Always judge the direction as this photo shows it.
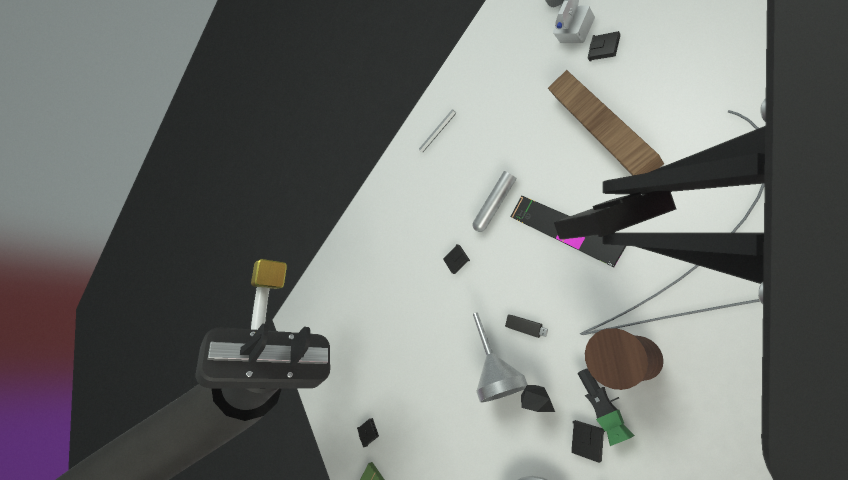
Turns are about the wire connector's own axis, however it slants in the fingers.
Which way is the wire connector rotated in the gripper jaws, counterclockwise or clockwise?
counterclockwise
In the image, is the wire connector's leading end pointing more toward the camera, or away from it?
away
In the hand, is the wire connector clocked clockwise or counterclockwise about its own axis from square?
counterclockwise
